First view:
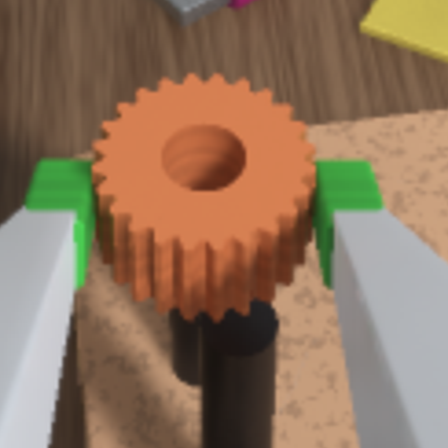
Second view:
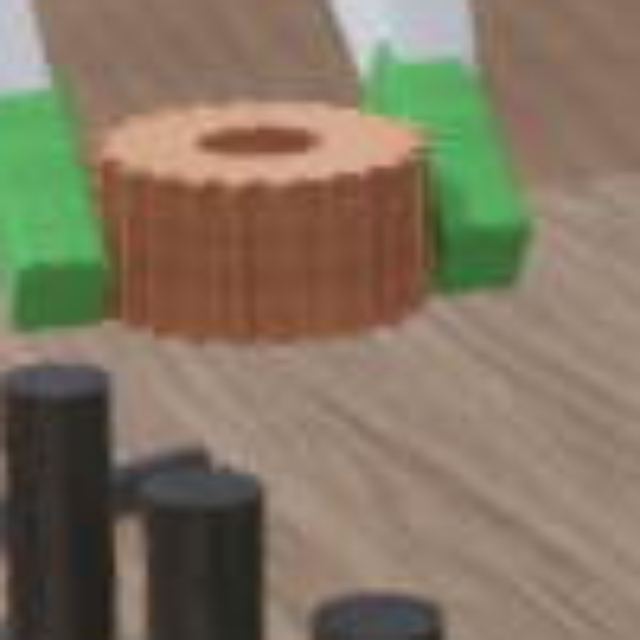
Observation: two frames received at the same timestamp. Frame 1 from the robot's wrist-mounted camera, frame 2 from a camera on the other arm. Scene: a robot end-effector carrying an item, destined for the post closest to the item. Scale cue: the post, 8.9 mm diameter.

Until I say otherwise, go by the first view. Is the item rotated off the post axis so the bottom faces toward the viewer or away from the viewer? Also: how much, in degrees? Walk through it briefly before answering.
If it were straight, the item would be seen about 38° from end-on
It's seen about 38° from end-on
Its rear end leans 38 - 38 = 0°
Final answer: 0°
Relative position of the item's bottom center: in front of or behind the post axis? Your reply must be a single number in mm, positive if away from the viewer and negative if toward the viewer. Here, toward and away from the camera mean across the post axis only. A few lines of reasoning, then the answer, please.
The first view: bottom at (203, 227), post at (239, 322)
The second view: bottom at (262, 298), post at (202, 486)
Let g be the gap along the axis, d the offset away from the first view's camera, and s the offset to the right in the first view
s ≈ -4.2 mm
In the first view it looks 9.8 mm out along the axis: 0.57 g + 0.82 d + 0.02 s = 9.8
In the second view it looks 13.3 mm out along the axis: 0.95 g - 0.31 d - 0.07 s = 13.3
Solving: g = 14.4 mm, d = 2.1 mm
Final answer: 2.1
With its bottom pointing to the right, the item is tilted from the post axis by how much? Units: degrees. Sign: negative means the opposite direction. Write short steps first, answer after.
Bottom at (203, 227)
10 mm back along its center line: (203, 166)
If it were straight, that would be at (203, 166)
The difference has a component of 0.0 px to the right
At about 9.34 px/mm, that's 0.0 / 9.34 = 0.0 mm
Its rear end leans asin(0.0 / 10) = 0° that way
Final answer: 0
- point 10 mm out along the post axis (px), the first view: (240, 267)
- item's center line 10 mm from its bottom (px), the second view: (260, 163)
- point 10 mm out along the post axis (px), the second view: (200, 355)
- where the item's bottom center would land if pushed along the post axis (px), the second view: (264, 490)
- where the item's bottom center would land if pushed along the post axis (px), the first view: (203, 307)
